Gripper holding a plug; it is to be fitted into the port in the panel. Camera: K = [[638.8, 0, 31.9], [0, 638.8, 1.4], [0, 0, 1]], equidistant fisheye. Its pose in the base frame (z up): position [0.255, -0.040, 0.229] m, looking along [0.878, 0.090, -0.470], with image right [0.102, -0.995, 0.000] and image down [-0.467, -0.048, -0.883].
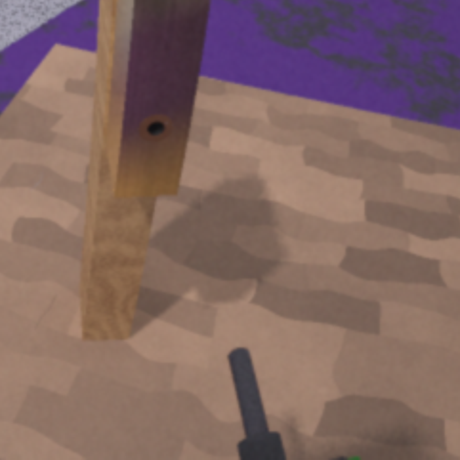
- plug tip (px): (237, 351)
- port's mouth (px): (156, 128)
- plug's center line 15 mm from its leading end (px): (255, 424)
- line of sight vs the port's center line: 41 degrees
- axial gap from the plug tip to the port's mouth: 6.11 cm
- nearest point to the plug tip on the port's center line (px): (206, 349)
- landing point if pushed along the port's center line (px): (179, 134)
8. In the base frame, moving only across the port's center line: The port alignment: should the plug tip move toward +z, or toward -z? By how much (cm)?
0.20 cm +z
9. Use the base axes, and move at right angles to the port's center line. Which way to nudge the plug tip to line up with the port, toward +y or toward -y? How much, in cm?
0.61 cm +y
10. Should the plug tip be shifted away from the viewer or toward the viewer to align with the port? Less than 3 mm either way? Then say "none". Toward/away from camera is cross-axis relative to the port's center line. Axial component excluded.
toward
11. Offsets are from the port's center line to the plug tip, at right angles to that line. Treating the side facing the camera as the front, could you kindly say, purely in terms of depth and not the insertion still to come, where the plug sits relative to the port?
Behind it
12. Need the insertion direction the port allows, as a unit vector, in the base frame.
[0.99, 0.10, 0.00]
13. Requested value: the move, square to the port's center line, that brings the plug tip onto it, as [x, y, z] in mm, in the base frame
[-0.6, 6.1, 2.0]
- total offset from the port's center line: 0.64 cm
